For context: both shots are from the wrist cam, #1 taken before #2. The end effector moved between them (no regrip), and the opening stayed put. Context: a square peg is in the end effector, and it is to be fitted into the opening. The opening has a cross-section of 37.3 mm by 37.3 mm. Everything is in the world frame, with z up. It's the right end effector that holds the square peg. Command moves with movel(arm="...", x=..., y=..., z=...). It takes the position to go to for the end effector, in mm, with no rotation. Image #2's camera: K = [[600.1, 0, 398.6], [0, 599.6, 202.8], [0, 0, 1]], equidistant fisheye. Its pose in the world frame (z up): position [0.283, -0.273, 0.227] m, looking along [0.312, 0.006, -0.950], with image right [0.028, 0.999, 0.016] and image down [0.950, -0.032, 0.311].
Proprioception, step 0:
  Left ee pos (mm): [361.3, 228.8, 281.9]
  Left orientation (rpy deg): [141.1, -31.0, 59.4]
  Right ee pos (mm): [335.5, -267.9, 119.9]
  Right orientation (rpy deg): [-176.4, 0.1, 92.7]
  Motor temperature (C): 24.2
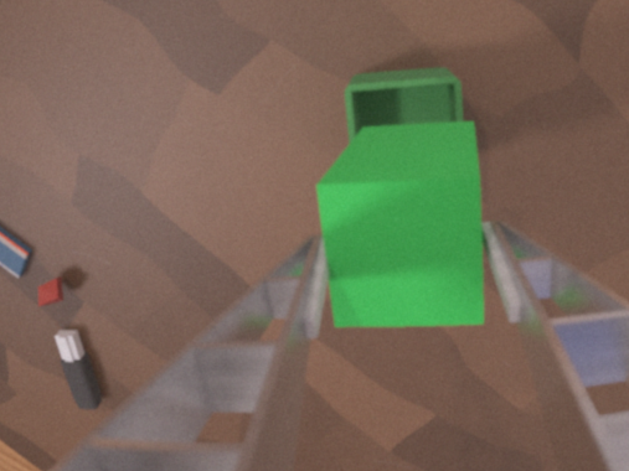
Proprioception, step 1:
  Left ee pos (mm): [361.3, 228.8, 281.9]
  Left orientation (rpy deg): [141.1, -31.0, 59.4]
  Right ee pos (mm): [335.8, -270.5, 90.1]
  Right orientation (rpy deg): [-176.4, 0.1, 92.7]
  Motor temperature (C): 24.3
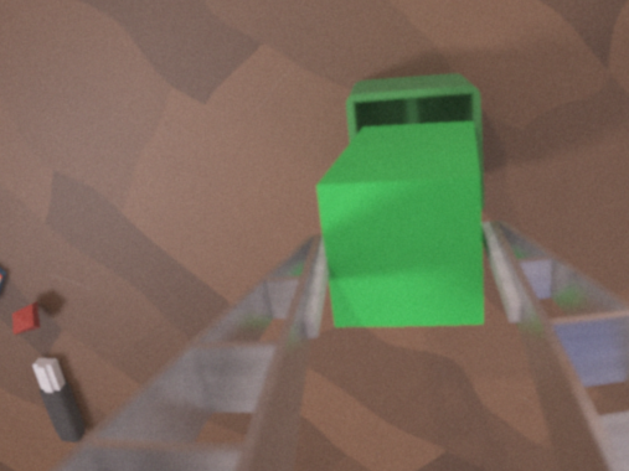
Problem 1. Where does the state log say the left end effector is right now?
[361.3, 228.8, 281.9]
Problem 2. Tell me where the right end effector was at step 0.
[335.5, -267.9, 119.9]
